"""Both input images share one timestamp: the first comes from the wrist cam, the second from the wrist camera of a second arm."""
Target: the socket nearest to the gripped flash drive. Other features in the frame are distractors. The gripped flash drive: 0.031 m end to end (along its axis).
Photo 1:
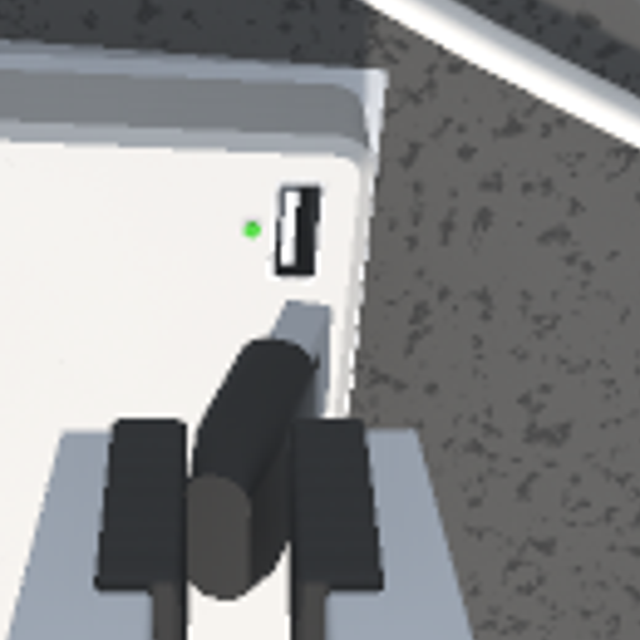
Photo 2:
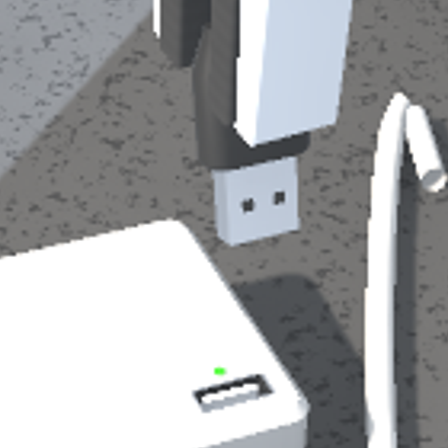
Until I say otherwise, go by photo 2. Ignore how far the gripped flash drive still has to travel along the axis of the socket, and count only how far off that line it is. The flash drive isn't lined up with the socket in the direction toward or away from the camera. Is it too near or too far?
Too far
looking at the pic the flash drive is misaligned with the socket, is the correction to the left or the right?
to the left
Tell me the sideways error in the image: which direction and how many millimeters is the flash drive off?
Right, 2.6 mm
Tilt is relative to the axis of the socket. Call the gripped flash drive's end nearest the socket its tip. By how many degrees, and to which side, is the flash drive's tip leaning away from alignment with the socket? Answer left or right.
6 degrees, right
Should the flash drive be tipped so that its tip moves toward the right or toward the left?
Its tip should move toward the left.
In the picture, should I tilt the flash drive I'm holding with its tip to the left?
Yes
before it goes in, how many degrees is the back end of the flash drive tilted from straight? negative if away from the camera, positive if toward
-15°
